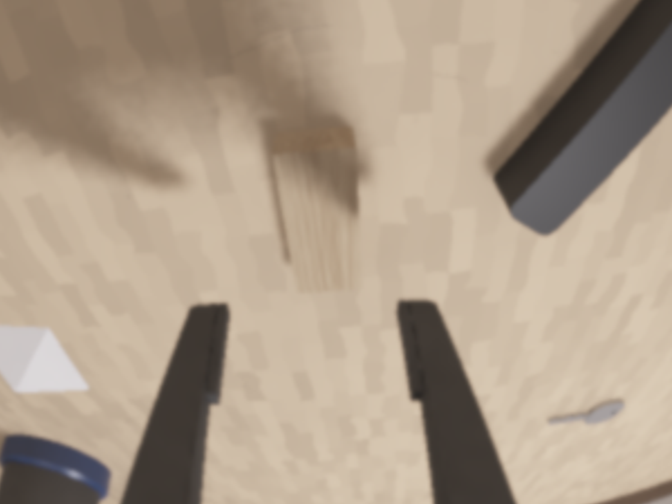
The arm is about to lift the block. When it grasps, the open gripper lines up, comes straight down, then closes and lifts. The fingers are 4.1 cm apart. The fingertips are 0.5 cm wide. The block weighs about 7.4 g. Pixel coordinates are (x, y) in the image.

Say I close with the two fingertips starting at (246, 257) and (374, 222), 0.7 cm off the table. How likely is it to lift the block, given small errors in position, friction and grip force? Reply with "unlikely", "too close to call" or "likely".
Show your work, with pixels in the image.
Way in: clear.
The fingers overlap it by 0.4 cm from their tips.
Width at the pads: 2.2 cm
Once gripped, the pads press on it about 15° from head-on.
Weight: about 7.4 g
Center of mass: (322, 217), 0.6 cm horizontally from the middle of where it's gripped
The pads can hold that.
Answer: likely
